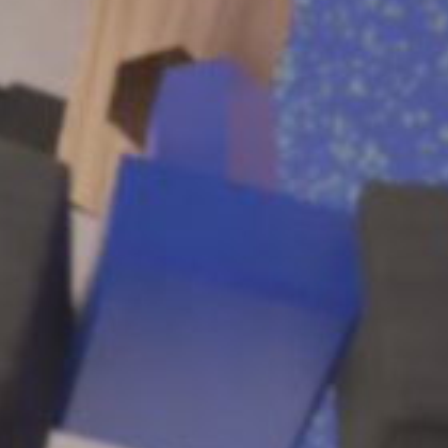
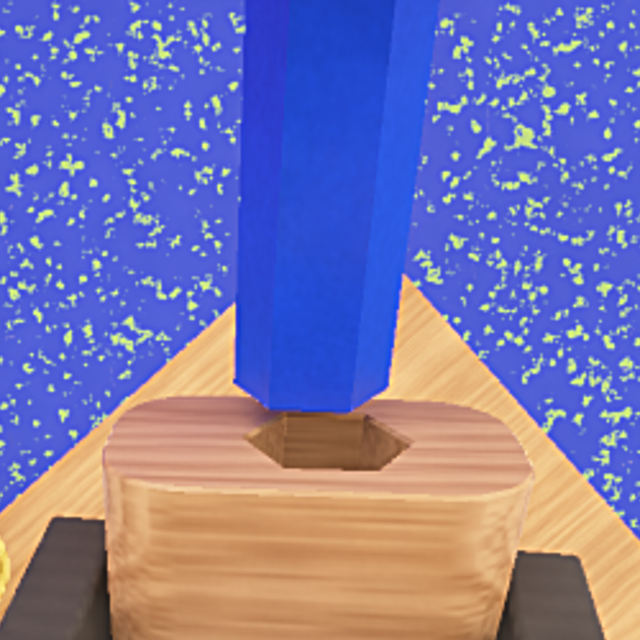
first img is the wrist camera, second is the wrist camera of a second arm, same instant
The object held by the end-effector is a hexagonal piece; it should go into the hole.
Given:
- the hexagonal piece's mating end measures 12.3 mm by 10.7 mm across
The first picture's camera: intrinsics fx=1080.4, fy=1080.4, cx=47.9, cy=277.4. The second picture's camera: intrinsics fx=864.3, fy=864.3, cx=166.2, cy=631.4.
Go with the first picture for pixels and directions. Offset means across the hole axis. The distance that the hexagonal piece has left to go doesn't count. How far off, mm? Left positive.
-4.4 mm
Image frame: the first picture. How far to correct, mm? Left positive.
4.4 mm
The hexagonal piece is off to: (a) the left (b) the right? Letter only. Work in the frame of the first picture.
b
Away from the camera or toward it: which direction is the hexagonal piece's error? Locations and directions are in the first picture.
Toward the camera.
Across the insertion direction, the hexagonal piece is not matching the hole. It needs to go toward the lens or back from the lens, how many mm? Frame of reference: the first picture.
Back from the lens, 0.8 mm.
